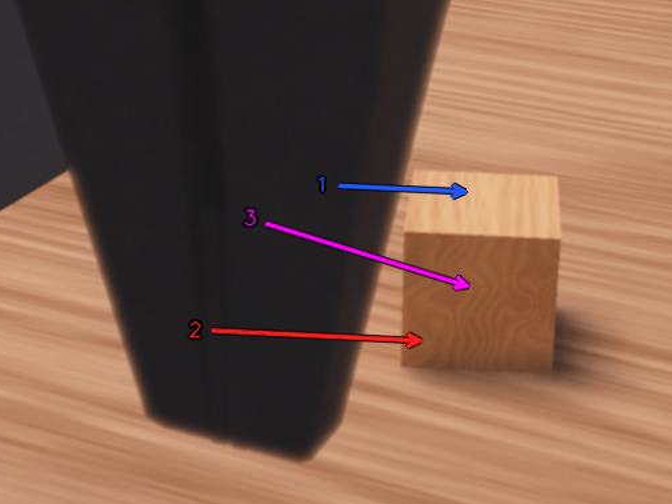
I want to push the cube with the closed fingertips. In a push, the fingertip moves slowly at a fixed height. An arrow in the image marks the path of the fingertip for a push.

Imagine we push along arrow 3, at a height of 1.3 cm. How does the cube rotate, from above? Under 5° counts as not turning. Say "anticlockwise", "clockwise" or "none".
clockwise
